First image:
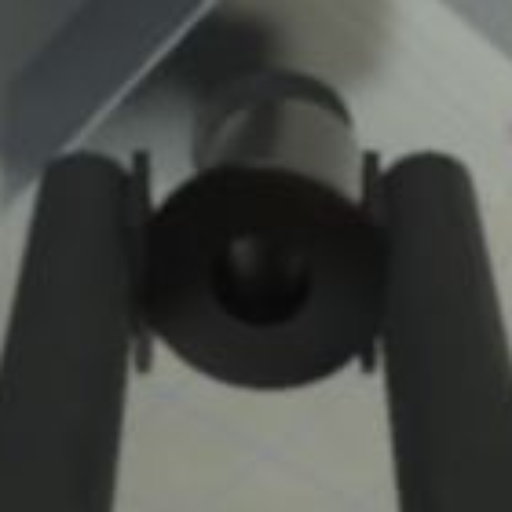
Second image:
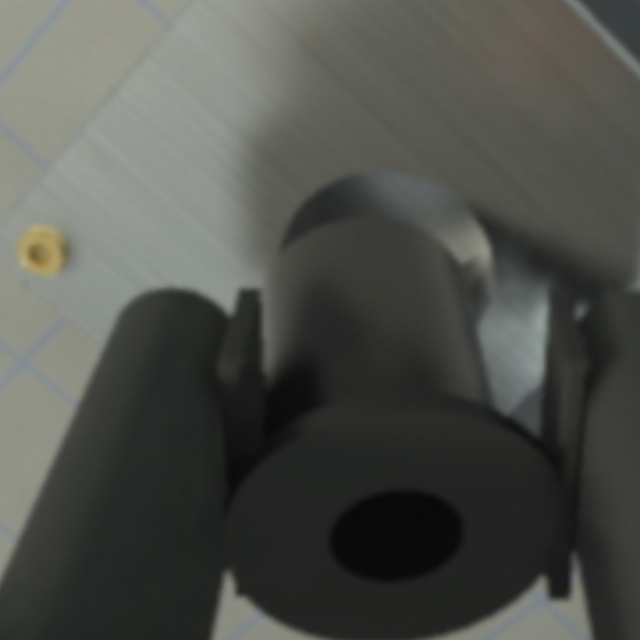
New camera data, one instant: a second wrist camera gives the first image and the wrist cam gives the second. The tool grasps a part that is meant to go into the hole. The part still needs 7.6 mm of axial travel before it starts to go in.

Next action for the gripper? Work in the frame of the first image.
Tilt the part's back end 10° right and 15° away from the camera, pivoting on its leading end. Shift the part 1 mm left. Then push it straight in.
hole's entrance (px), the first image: [271, 141]
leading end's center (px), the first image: [286, 173]
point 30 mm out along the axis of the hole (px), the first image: [301, 285]
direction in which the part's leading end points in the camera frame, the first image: [0.11, -0.42, 0.90]
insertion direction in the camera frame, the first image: [-0.11, -0.61, 0.79]
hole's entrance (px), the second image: [384, 274]
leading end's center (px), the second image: [363, 304]
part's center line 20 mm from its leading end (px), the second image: [383, 444]
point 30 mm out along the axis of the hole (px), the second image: [340, 418]
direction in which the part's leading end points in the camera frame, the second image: [-0.10, -0.64, 0.76]
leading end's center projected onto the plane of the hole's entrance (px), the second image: [373, 274]
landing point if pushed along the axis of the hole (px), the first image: [279, 140]
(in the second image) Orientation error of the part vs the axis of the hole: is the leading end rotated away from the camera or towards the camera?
towards
